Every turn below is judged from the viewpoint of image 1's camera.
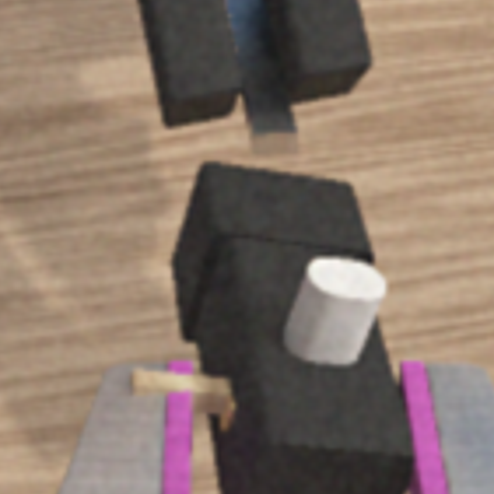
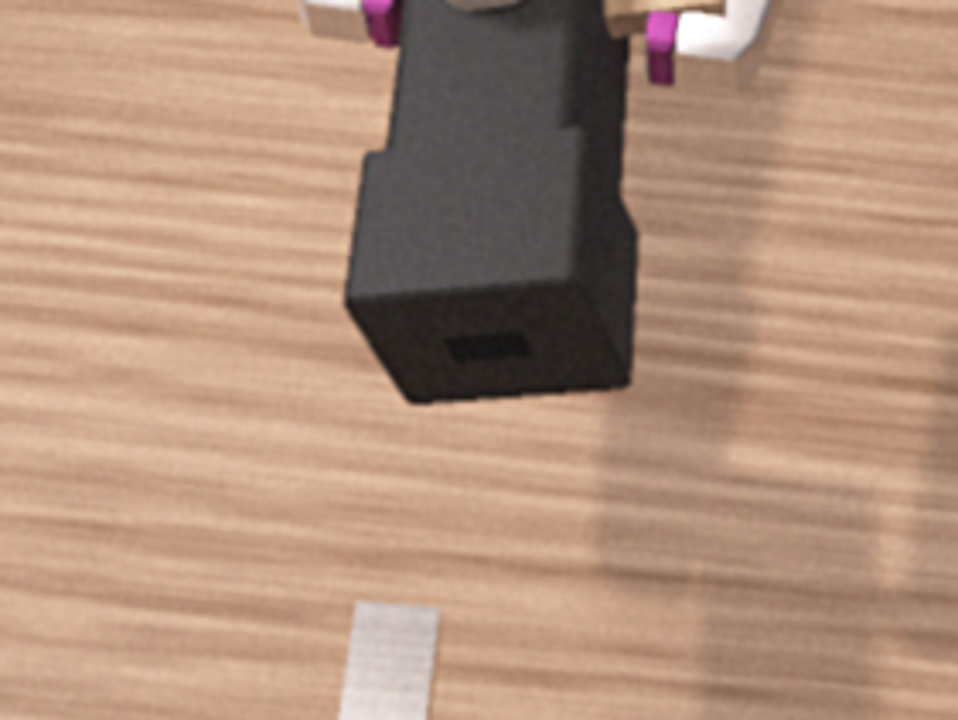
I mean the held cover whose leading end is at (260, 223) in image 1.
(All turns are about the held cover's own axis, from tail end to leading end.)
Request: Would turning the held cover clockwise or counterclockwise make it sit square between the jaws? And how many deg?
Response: counterclockwise, 14.7 deg
